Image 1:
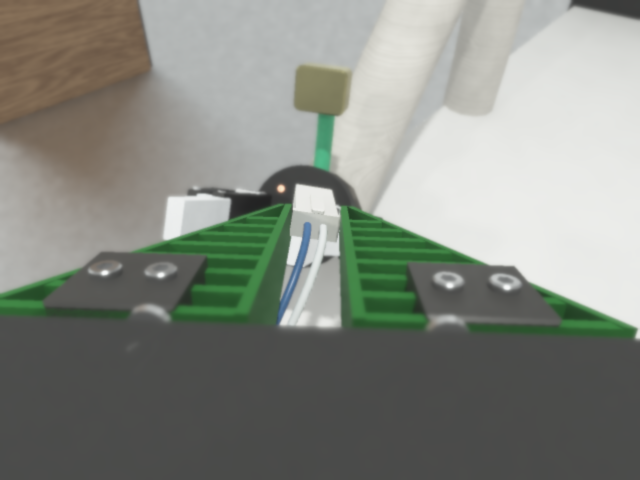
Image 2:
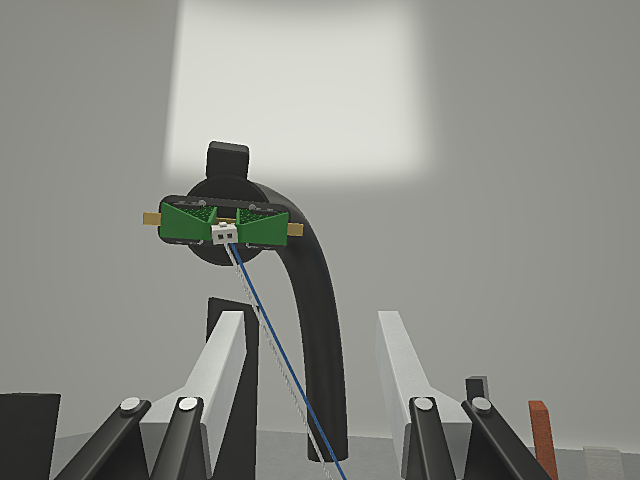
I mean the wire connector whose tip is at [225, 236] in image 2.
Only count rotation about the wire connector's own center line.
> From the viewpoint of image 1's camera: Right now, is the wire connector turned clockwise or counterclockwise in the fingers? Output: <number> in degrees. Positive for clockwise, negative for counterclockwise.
9
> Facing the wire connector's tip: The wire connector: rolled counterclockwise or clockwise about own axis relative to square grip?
Counterclockwise
